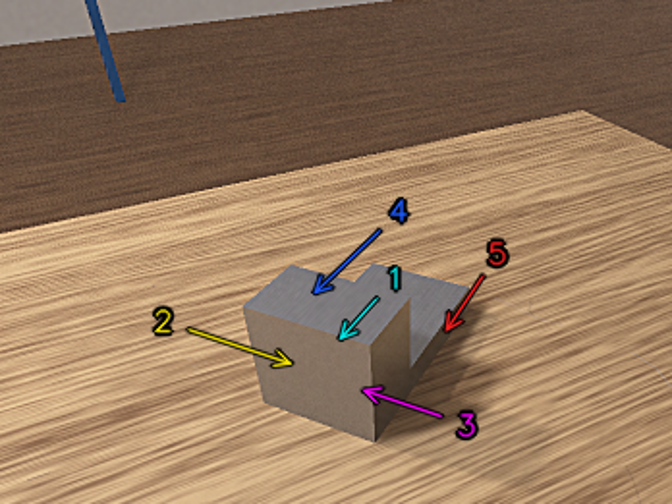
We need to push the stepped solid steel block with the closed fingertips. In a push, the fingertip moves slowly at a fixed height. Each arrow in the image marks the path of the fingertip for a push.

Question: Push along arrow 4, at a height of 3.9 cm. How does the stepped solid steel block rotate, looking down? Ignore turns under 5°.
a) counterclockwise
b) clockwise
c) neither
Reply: a
